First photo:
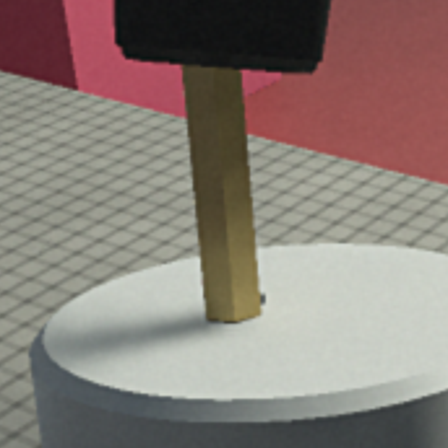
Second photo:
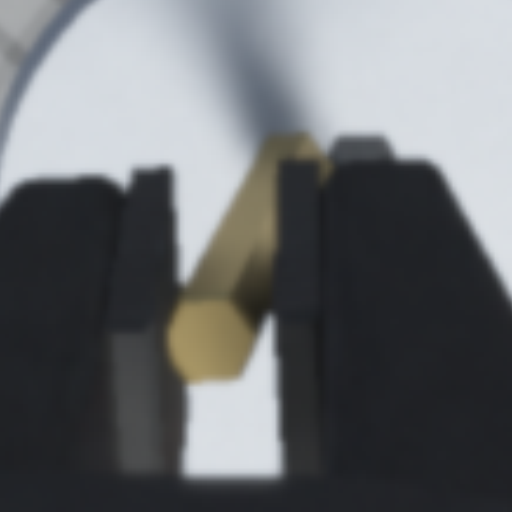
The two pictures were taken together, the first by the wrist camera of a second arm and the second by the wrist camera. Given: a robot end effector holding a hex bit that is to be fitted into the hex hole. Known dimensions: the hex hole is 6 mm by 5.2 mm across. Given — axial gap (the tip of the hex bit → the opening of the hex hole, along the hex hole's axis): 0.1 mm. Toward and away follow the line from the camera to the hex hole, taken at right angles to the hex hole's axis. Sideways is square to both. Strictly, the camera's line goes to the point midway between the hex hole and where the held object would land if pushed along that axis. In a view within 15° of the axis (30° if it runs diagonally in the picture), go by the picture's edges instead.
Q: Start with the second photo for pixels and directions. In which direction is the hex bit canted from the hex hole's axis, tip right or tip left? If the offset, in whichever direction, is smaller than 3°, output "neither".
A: neither
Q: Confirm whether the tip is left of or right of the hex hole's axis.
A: Left
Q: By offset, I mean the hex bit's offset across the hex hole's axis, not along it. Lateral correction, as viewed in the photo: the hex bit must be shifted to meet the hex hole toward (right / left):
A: Right
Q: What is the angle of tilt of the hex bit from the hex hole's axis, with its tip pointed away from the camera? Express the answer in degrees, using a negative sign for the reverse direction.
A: 0
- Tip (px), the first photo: (233, 315)
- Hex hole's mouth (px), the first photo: (237, 300)
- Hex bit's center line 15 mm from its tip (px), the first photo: (218, 149)
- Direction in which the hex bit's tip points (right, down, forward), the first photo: [0.04, 0.95, 0.30]
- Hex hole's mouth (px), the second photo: (361, 171)
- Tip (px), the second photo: (292, 167)
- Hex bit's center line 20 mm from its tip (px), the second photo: (247, 260)
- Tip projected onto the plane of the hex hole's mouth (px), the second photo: (292, 167)
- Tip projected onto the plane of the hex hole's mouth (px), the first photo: (233, 316)
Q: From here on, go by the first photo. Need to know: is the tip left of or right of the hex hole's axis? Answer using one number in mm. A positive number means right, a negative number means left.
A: 0
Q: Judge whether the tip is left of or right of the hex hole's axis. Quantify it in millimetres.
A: 0 mm
